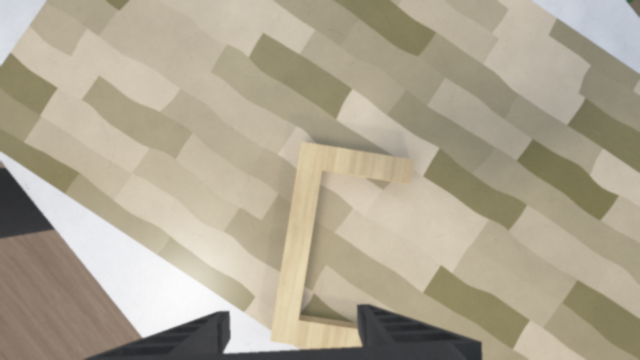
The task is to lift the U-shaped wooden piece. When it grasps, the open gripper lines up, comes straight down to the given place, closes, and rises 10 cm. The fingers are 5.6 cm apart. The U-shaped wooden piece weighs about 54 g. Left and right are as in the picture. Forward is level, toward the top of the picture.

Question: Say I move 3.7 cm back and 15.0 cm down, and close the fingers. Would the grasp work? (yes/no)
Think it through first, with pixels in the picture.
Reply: Open fingertips: (269, 301) and (335, 298)
Their height above the table: 0.6 cm
Way in: clear.
The fingers overlap it by 0.8 cm from their tips.
Width at the pads: 2.2 cm
Once gripped, the pads press on it about 5° from head-on.
Weight: about 54 g
Center of mass: (324, 245), 5.6 cm horizontally from the middle of where it's gripped
The pads can hold that.
Answer: yes

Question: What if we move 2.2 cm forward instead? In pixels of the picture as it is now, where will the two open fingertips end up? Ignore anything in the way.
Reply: (230, 274) and (357, 268)

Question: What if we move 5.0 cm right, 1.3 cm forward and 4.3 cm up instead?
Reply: (353, 333) and (522, 325)

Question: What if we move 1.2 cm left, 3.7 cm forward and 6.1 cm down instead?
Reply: (232, 225) and (324, 221)

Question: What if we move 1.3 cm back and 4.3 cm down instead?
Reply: (246, 318) and (346, 313)
